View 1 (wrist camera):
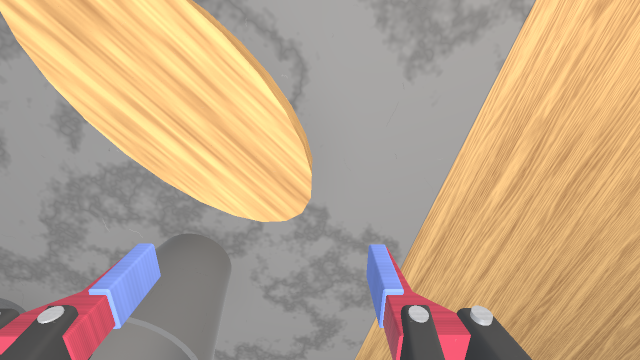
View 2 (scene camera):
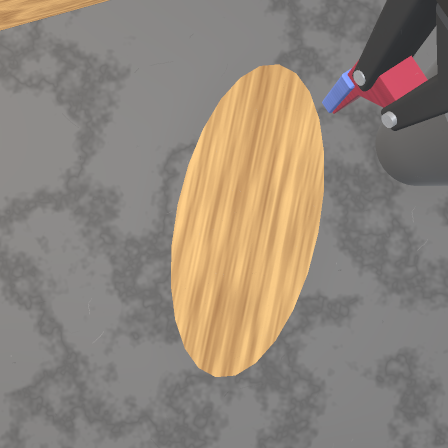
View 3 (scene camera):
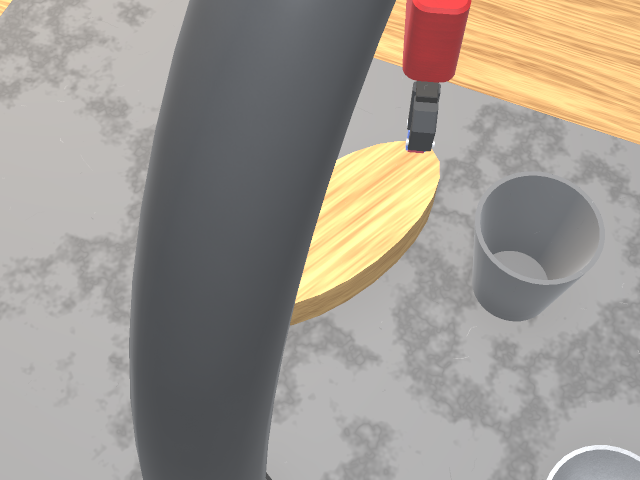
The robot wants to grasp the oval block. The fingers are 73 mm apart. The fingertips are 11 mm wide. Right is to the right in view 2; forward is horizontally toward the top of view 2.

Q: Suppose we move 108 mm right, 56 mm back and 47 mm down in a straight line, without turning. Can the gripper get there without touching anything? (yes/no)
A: no
